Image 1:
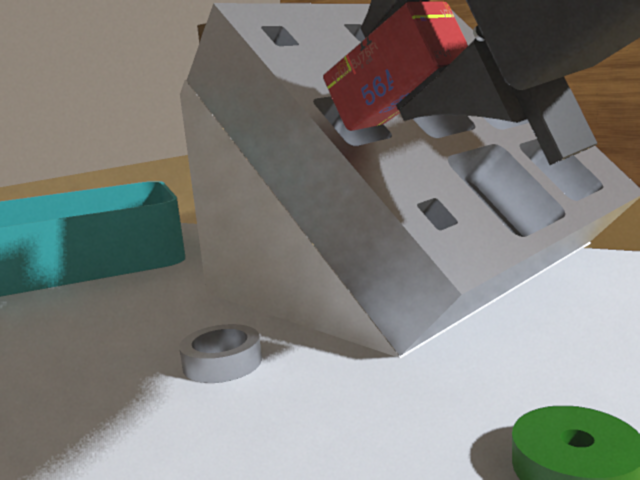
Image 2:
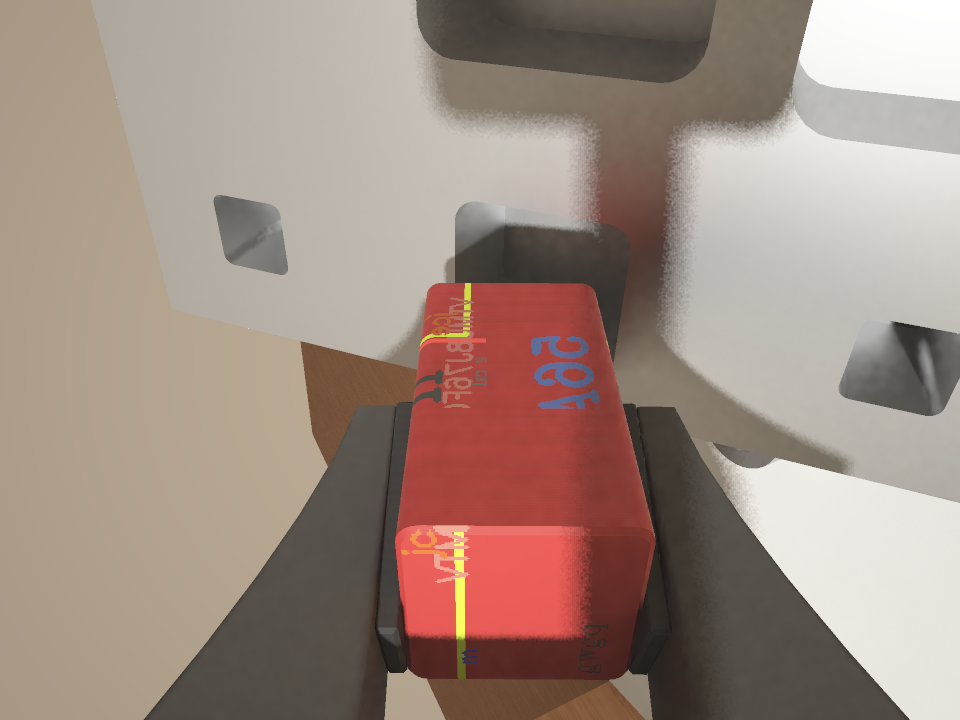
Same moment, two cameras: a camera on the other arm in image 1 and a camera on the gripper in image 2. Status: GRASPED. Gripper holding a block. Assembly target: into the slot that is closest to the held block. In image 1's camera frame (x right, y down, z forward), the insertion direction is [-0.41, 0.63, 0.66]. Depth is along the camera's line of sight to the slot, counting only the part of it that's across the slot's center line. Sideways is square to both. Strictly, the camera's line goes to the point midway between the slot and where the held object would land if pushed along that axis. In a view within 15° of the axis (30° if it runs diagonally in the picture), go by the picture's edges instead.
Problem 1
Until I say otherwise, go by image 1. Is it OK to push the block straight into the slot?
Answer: Not yet. Tilt the block's tail end 17.7 deg left and 10.7 deg away from the camera, pivoting on its tip. Shift the block 4 mm right and 4 mm away from the camera. Then push it straight in.
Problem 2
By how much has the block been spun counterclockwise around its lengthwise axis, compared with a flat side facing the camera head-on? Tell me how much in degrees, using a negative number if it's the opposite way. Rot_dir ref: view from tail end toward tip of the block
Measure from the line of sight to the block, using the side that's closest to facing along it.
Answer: -17.9
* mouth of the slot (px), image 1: (353, 118)
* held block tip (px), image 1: (354, 100)
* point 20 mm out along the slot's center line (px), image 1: (374, 83)
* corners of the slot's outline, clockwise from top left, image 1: (309, 99), (355, 93), (395, 137), (350, 147)
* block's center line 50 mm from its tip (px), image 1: (439, 34)
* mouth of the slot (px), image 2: (535, 293)
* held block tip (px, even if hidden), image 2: (509, 351)
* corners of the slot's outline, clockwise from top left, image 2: (454, 197), (633, 228), (610, 382), (455, 346)
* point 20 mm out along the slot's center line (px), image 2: (496, 354)
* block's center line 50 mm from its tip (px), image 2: (521, 601)
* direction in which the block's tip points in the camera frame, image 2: [0.01, -0.58, 0.82]
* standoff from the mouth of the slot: 11 mm
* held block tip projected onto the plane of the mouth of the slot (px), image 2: (528, 319)
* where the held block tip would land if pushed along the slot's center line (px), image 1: (343, 118)
